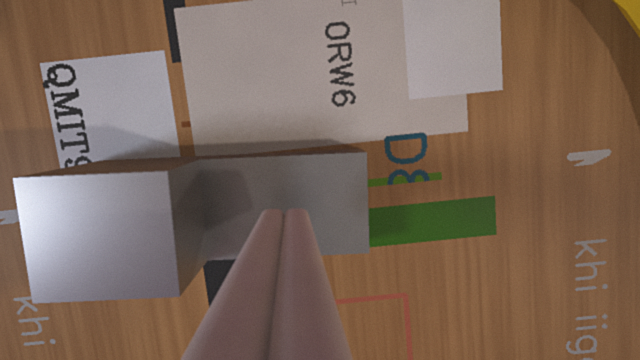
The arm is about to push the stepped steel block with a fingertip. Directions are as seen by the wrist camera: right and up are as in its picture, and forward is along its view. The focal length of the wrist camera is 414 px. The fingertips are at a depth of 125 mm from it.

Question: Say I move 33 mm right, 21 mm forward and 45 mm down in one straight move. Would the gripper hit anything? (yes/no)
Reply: no
